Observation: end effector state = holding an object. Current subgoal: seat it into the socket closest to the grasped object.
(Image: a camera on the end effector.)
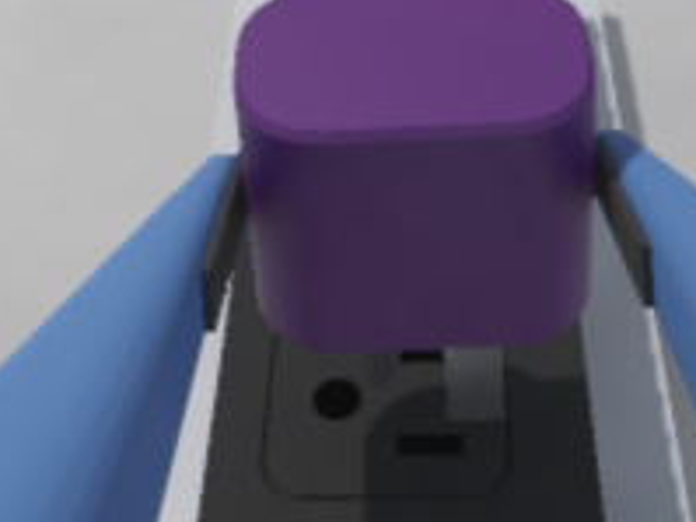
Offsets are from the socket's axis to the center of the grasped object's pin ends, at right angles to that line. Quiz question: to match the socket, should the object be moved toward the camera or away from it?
Away from it

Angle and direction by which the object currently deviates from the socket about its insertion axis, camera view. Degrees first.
3° counterclockwise

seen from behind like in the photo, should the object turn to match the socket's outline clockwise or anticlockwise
clockwise

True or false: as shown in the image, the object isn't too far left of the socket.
True
